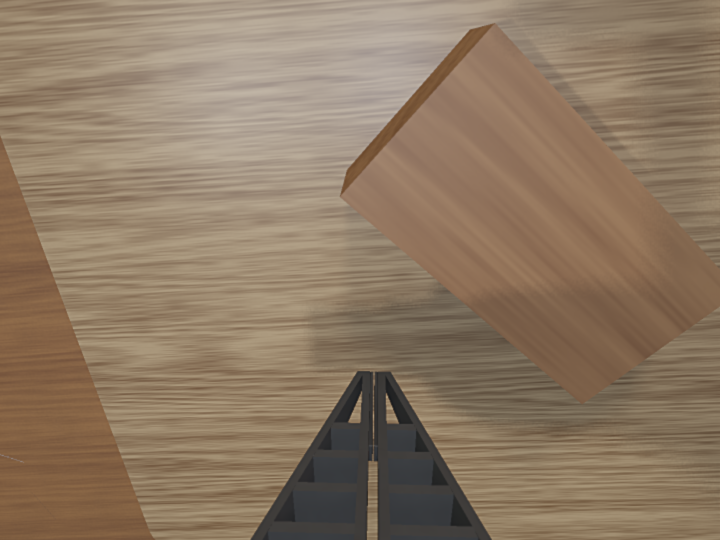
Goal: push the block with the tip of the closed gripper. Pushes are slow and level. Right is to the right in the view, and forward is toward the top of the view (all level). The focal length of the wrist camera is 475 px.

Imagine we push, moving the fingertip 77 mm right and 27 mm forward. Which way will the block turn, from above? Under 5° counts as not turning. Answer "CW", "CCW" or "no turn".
CCW
